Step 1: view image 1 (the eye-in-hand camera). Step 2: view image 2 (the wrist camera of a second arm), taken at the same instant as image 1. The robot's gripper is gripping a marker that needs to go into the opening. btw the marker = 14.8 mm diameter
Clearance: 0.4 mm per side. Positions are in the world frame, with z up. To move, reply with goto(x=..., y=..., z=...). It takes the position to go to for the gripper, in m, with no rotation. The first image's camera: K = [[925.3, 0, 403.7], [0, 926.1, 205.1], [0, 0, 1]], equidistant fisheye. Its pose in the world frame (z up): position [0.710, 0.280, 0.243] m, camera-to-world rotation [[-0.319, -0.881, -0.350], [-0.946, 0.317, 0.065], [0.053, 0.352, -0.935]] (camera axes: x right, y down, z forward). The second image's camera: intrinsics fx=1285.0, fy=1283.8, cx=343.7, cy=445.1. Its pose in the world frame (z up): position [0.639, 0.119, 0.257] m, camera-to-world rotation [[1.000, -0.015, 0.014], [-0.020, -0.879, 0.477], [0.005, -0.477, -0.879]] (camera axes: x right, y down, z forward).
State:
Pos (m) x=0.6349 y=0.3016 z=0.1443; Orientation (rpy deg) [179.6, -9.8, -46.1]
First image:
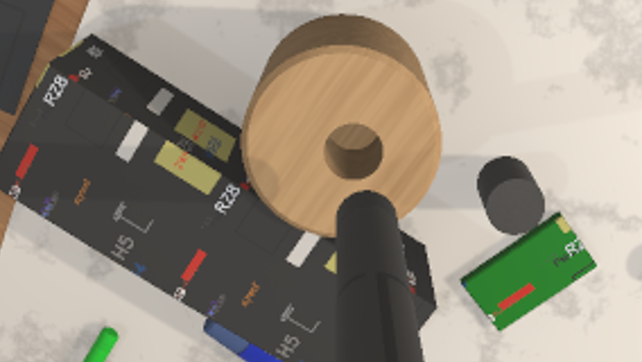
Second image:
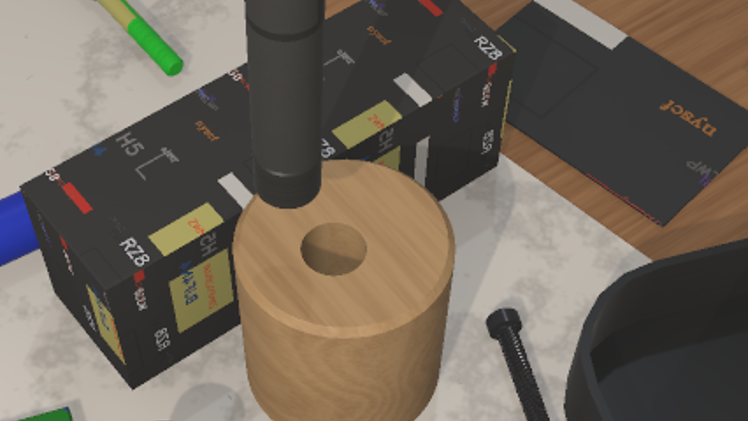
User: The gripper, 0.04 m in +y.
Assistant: goto(x=0.6349, y=0.3416, z=0.1443)

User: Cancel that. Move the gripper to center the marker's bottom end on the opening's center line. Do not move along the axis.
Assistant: goto(x=0.6450, y=0.3012, z=0.1443)
